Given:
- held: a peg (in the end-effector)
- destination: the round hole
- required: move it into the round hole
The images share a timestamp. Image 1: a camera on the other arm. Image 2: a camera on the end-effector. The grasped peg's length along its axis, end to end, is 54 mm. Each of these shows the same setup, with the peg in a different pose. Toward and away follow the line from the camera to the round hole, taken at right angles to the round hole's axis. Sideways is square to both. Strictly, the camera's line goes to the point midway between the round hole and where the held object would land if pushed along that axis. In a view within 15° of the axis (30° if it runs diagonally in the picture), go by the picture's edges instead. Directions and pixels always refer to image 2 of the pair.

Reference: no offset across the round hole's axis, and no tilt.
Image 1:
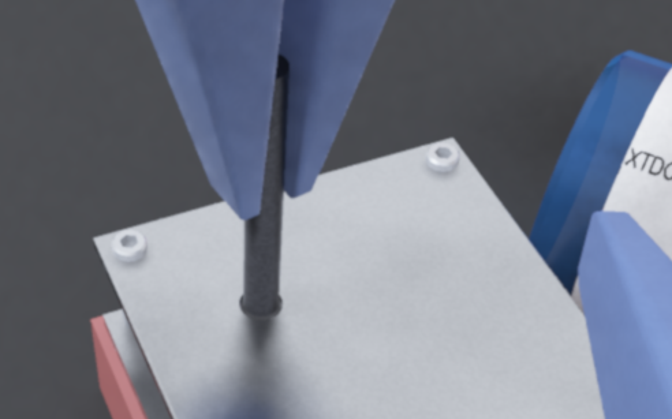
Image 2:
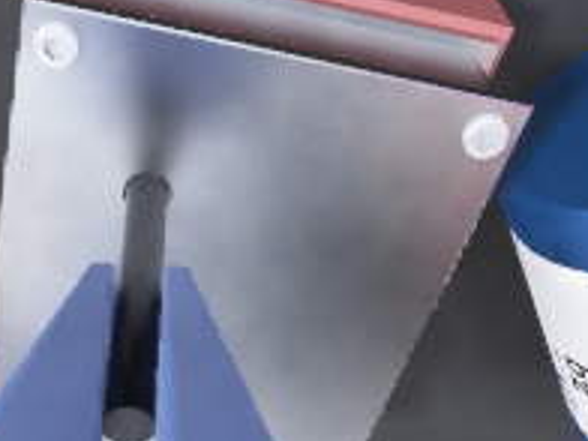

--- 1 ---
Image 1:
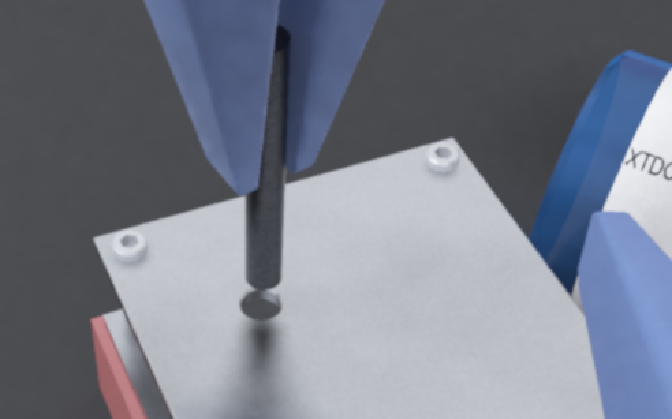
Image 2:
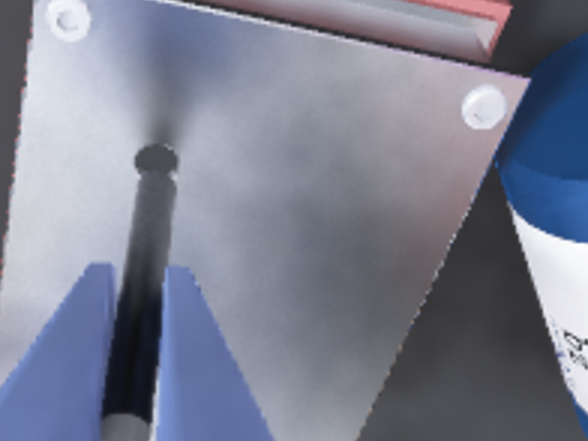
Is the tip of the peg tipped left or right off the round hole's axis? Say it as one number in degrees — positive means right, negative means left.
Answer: 2
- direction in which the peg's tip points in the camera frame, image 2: [0.08, -0.69, 0.72]

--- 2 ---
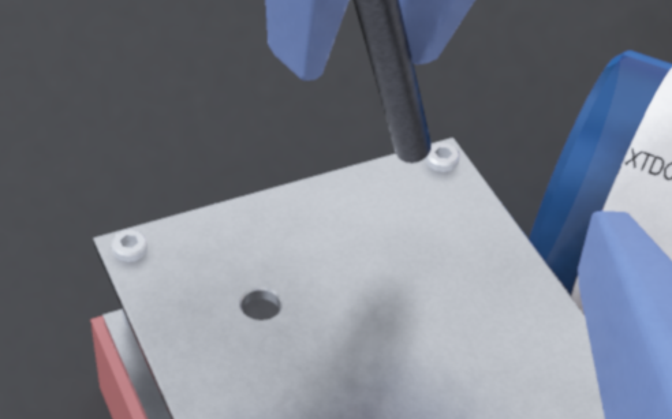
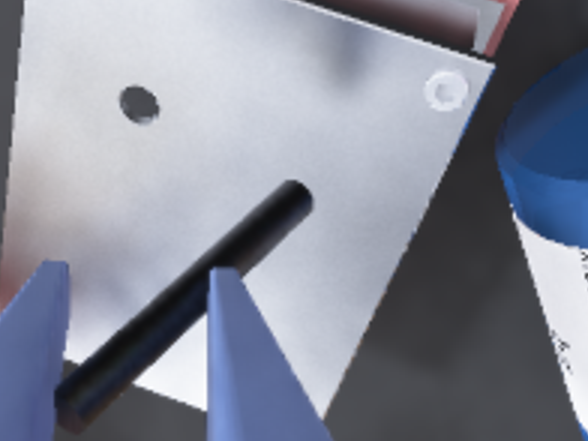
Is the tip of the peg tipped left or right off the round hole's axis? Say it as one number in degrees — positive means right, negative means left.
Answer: 18
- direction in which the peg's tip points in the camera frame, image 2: [0.62, -0.60, 0.50]

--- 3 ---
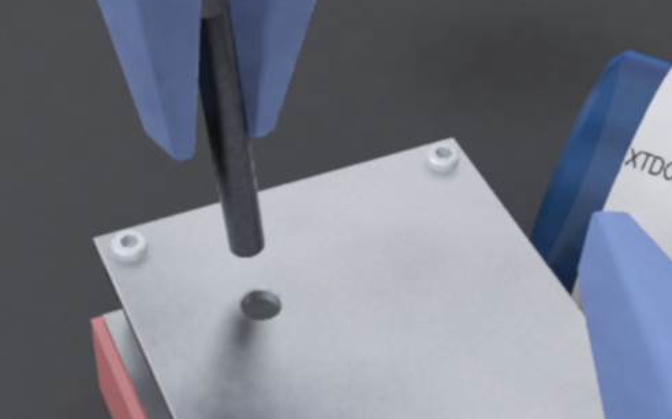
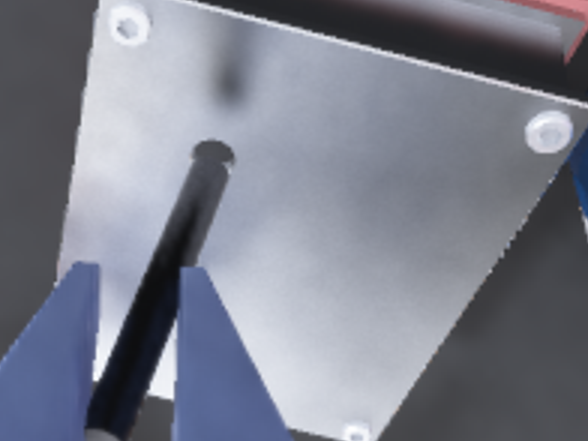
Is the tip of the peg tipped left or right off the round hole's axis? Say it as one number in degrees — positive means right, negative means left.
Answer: 8
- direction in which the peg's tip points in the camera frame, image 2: [0.29, -0.75, 0.59]
